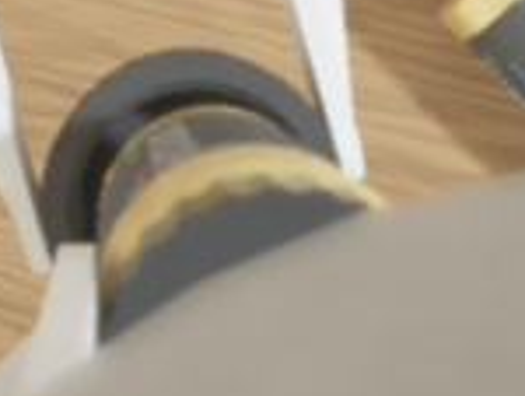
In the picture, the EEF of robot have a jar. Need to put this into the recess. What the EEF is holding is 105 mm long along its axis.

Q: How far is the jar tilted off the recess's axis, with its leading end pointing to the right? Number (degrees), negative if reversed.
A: -1
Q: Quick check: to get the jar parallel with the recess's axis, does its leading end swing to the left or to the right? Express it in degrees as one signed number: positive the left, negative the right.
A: -1
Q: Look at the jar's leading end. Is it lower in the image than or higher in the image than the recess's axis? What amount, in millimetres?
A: 0.6 mm lower
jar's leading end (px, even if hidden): (209, 216)
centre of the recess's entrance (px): (192, 208)
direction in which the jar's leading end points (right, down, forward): [0.00, -0.22, 0.98]
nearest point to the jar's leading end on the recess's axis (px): (193, 213)
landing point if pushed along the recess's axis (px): (207, 211)
